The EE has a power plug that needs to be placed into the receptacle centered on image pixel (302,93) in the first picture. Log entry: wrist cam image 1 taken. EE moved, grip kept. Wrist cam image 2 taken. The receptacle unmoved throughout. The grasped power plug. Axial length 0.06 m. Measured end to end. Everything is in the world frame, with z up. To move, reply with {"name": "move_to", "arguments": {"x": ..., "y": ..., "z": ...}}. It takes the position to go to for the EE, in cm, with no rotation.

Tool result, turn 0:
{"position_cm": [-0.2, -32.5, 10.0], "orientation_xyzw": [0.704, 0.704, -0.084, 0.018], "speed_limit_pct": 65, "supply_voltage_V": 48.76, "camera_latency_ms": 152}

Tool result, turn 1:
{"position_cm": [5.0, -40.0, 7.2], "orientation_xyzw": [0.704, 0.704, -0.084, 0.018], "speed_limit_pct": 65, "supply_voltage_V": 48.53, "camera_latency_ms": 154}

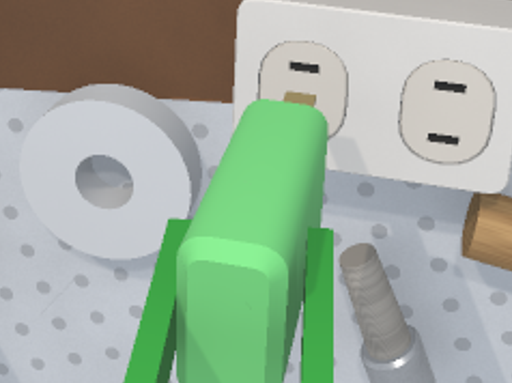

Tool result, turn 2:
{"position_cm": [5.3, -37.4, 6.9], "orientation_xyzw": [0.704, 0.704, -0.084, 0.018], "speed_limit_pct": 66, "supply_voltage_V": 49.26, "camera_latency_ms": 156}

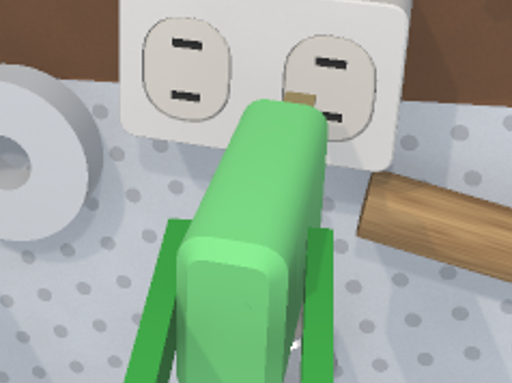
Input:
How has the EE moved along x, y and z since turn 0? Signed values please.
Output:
[5.5, -4.9, -3.1]
